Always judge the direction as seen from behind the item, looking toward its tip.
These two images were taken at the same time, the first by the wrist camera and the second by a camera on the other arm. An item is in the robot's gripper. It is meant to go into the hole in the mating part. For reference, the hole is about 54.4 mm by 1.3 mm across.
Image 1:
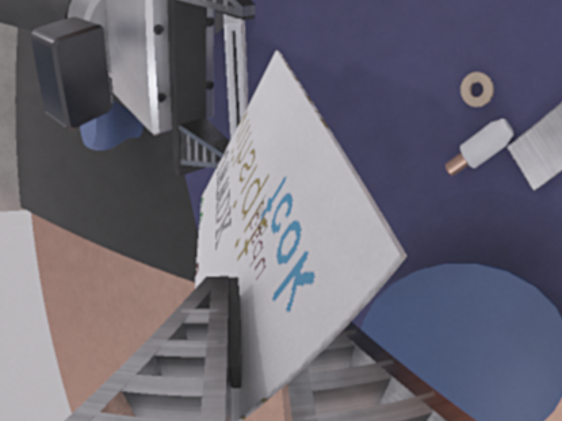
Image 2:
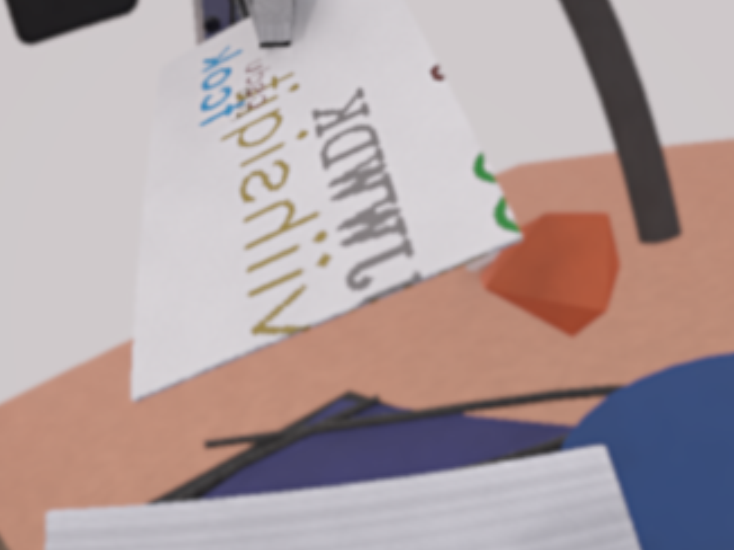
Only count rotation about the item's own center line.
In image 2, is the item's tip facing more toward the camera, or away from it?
Toward

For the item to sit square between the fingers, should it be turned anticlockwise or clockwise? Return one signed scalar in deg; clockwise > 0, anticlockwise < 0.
-27.9

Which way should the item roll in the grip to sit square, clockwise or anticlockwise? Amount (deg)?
Anticlockwise, 27.9°
